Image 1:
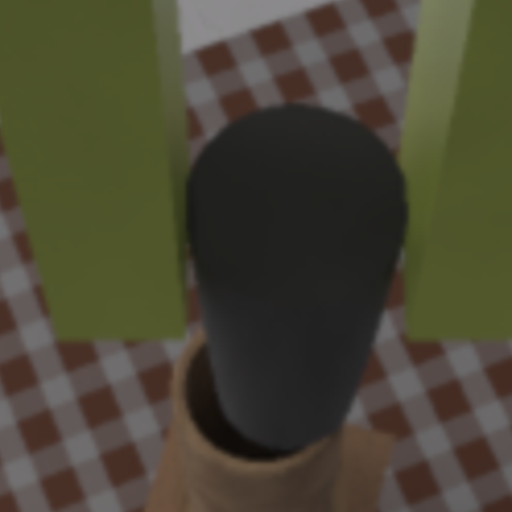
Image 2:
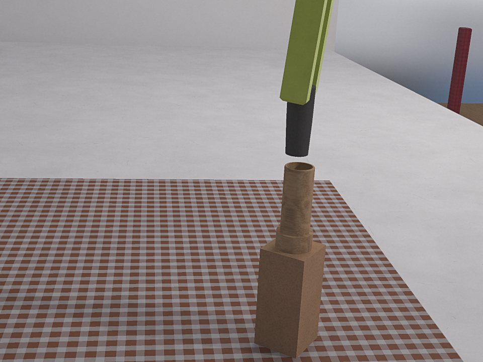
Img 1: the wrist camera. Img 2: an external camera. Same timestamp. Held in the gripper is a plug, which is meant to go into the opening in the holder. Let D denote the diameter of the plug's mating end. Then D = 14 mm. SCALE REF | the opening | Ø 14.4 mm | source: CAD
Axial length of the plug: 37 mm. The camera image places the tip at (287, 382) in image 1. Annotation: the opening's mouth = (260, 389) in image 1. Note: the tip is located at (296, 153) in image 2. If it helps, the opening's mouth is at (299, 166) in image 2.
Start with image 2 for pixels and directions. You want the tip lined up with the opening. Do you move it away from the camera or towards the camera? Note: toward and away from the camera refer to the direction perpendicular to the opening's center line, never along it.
away
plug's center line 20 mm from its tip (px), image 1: (291, 298)
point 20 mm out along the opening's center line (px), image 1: (260, 311)
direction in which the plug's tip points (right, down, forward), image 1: [0.00, 0.25, 0.97]
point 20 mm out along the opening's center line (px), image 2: (302, 130)
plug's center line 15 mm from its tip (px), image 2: (298, 126)
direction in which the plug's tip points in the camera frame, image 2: [-0.05, 0.95, 0.32]
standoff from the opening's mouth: 7.5 mm
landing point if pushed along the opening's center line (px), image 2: (295, 166)
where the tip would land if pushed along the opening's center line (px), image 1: (285, 407)
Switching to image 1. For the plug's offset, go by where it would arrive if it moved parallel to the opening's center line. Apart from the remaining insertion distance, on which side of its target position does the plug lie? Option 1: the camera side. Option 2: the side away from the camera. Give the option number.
1
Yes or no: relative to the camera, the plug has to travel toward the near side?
No
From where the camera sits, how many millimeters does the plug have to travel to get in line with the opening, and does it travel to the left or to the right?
2.4 mm, to the left
